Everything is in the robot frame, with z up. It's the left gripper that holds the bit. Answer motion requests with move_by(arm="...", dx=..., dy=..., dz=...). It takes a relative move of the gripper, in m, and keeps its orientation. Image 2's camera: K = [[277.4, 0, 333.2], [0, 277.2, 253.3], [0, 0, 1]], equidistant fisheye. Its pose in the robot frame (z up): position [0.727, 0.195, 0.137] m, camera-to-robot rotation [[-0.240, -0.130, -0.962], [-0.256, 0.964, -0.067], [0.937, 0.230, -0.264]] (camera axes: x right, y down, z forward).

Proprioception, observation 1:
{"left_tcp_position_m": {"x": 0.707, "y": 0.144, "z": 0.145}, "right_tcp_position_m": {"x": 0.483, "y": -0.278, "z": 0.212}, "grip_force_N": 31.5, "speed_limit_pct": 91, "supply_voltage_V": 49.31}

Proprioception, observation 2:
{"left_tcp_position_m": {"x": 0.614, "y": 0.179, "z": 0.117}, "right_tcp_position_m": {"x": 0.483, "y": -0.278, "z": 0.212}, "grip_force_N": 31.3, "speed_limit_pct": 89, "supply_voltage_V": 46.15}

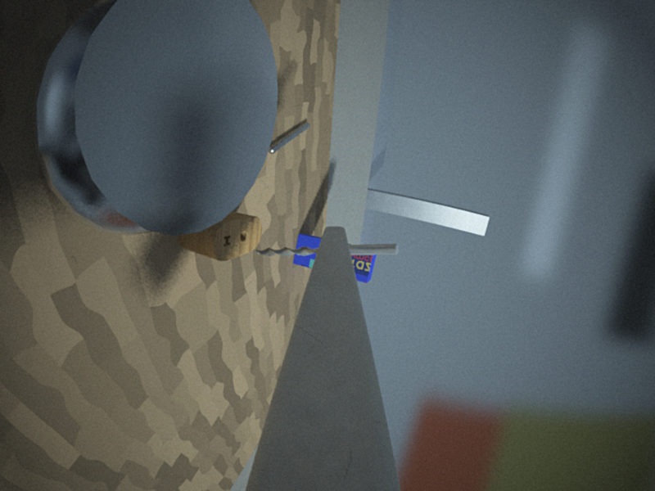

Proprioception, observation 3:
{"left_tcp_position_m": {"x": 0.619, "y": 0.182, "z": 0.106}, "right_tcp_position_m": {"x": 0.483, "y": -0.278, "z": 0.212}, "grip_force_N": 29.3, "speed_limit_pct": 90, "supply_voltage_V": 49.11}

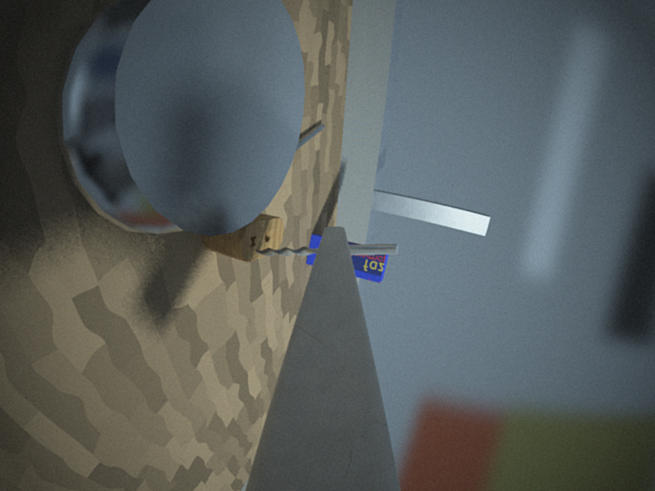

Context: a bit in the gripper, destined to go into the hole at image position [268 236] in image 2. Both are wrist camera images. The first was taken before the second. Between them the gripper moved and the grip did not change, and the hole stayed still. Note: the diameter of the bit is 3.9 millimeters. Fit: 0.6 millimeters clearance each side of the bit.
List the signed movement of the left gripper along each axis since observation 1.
{"x": -0.088, "y": 0.038, "z": -0.039}
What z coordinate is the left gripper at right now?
0.106 m
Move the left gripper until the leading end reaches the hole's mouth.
move_by(arm="left", dx=-0.006, dy=-0.009, dz=-0.001)
